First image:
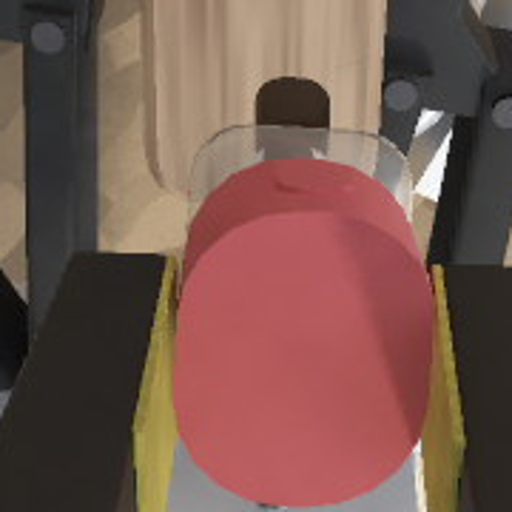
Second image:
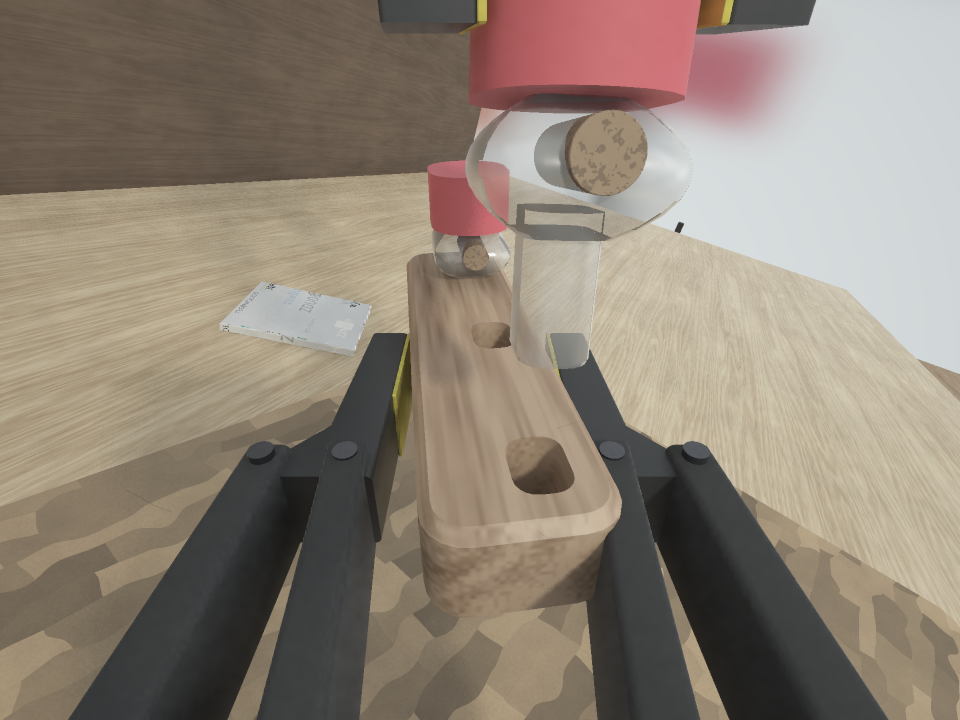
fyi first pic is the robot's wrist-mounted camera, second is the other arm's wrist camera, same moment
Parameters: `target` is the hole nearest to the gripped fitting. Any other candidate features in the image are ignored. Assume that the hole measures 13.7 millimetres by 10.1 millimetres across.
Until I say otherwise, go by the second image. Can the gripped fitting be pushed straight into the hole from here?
No. Swing the gripped fitting's back end 9 degrees closer to the camera, pivoting on its tip. Twist it 3 degrees counterclockwise, as seen from its back end. Then push it straight in.
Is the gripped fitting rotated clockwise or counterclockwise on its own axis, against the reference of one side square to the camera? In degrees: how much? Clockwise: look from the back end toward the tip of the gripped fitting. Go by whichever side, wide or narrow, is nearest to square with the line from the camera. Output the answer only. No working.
counterclockwise, 14 degrees
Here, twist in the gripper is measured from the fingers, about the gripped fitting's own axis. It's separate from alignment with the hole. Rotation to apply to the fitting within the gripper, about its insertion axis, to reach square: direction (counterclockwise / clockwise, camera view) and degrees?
counterclockwise, 2°
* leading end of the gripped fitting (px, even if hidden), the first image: (287, 196)
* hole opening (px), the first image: (291, 124)
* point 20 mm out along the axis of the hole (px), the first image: (288, 191)
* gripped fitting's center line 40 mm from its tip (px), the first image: (300, 330)
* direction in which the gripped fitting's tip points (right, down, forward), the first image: [-0.04, -0.38, 0.92]
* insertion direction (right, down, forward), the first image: [0.02, -0.51, 0.86]
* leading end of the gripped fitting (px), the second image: (546, 351)
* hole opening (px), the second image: (538, 463)
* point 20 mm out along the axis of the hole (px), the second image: (546, 359)
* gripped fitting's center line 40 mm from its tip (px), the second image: (574, 26)
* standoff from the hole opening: 21 mm
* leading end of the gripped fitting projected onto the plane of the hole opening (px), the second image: (538, 463)
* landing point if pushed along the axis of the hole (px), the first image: (291, 125)
